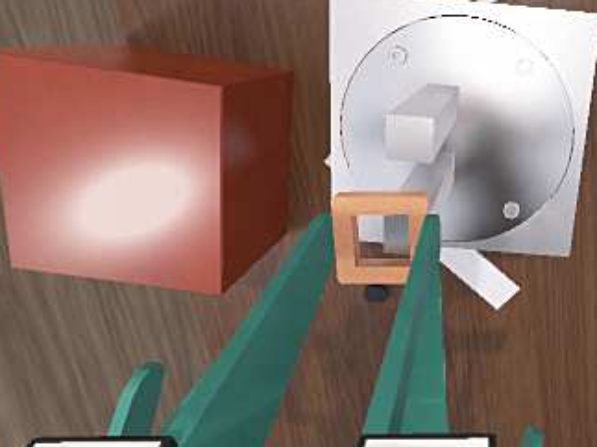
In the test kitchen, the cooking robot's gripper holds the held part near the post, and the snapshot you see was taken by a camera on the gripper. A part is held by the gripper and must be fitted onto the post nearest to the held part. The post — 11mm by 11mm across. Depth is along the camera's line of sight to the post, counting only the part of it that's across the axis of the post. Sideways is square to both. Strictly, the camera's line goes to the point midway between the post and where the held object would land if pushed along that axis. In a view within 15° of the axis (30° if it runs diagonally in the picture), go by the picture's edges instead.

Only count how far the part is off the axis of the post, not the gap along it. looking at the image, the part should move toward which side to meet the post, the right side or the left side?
the right side
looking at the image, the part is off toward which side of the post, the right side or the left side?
the left side
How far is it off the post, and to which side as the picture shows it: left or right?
4.3 mm to the left
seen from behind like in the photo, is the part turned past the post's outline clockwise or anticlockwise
anticlockwise
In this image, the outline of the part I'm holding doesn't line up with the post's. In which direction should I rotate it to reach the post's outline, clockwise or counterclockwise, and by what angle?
Clockwise, 5°.
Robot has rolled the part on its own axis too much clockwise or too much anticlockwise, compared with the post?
anticlockwise
